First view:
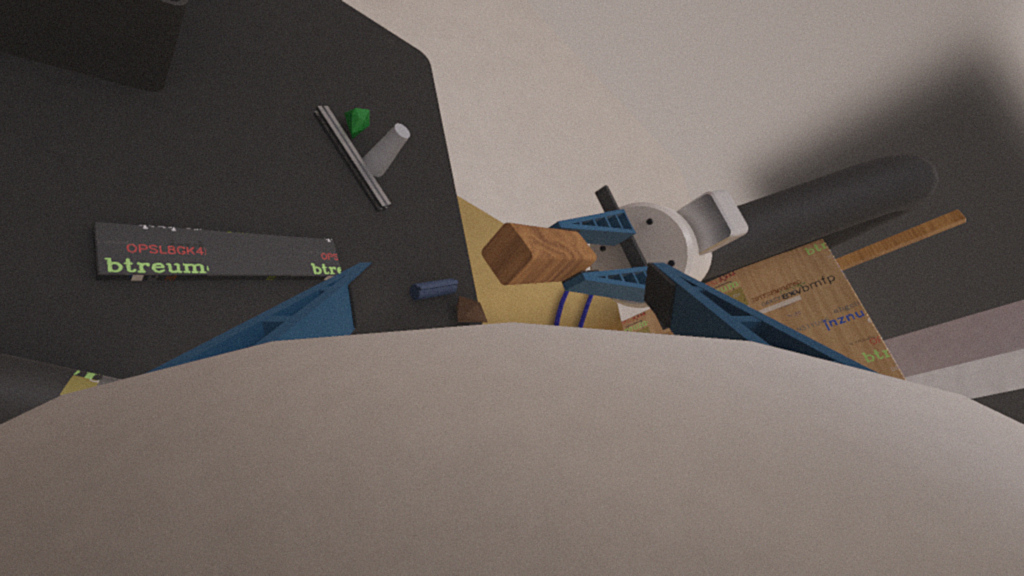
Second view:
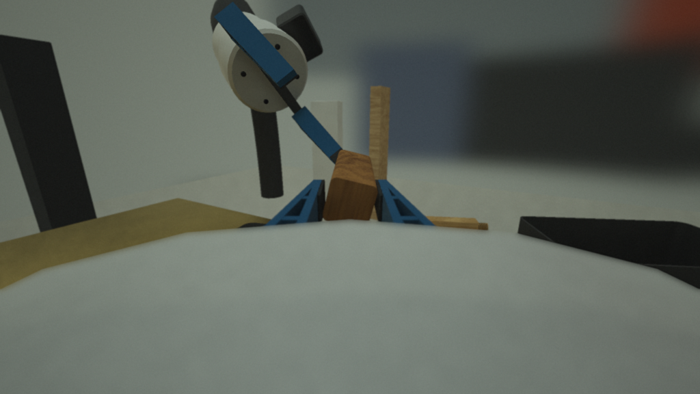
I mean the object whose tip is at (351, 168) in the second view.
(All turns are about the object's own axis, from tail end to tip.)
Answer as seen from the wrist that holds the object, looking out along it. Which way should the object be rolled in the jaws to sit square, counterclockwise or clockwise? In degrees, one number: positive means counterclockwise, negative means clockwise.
14

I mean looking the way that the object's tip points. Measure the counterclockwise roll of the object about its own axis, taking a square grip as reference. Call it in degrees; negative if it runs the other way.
-14

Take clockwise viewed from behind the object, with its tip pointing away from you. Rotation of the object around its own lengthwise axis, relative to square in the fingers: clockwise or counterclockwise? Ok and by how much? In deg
clockwise, 14 deg
